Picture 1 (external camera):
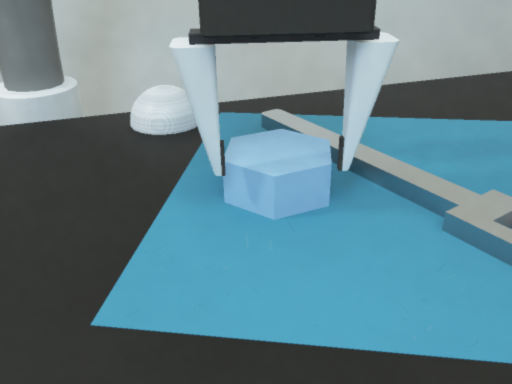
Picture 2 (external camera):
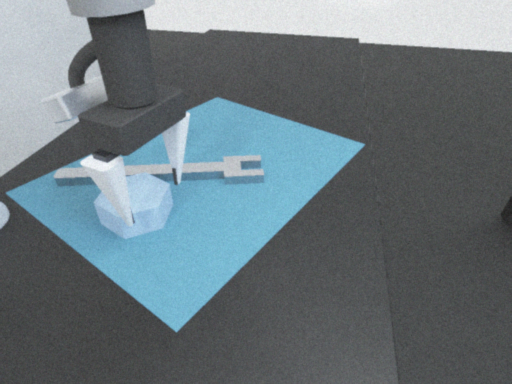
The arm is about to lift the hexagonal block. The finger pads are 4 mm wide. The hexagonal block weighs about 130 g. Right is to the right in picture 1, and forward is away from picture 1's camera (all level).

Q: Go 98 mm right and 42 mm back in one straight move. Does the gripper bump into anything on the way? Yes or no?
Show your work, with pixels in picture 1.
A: Path of the gripper's tip: (281, 172) to (459, 202)
Height above the table: 30 mm to 30 mm
Nothing is in the way.
Answer: No
